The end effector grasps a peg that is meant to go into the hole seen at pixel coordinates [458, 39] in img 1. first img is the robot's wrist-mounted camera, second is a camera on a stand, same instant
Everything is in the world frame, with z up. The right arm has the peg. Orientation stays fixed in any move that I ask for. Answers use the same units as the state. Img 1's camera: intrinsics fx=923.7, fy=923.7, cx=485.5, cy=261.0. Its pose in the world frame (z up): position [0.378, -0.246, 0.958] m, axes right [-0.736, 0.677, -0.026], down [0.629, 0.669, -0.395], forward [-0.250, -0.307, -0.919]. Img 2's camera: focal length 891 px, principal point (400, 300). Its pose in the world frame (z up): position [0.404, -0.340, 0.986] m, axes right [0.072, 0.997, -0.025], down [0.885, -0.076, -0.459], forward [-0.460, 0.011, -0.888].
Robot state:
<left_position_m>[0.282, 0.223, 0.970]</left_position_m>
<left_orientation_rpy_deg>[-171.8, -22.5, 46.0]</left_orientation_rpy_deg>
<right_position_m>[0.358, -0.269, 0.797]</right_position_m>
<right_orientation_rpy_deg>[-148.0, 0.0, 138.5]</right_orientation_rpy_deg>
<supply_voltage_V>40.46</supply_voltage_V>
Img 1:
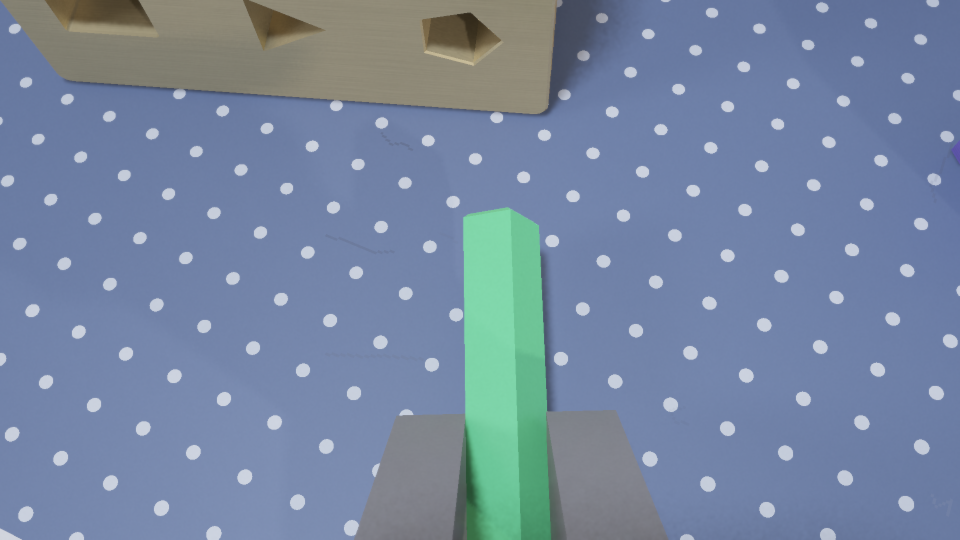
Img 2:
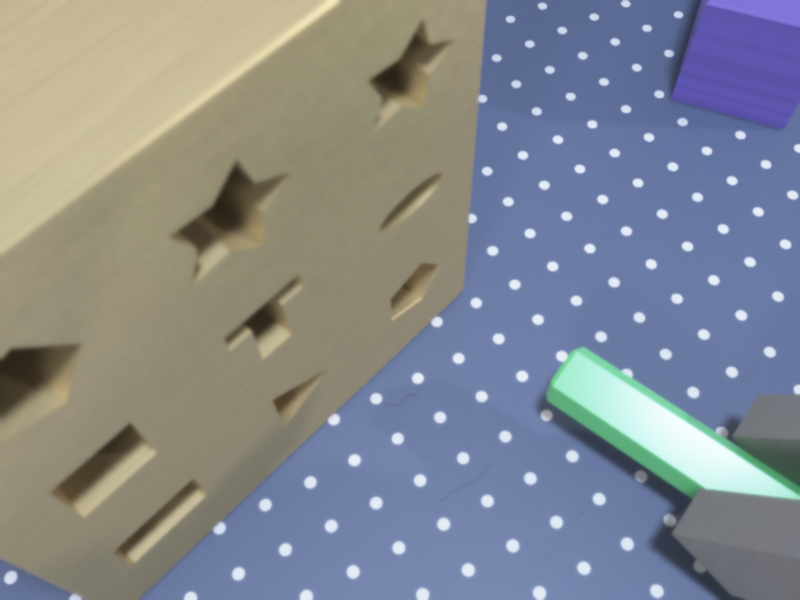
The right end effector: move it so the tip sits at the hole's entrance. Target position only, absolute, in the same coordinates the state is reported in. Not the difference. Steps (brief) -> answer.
Now at [0.358, -0.269, 0.797]
Move by [-0.019, -0.032, 0.008]
x: 0.358 - 0.019 = 0.339
y: -0.269 - 0.032 = -0.301
z: 0.797 + 0.008 = 0.805
Final answer: [0.339, -0.301, 0.805]
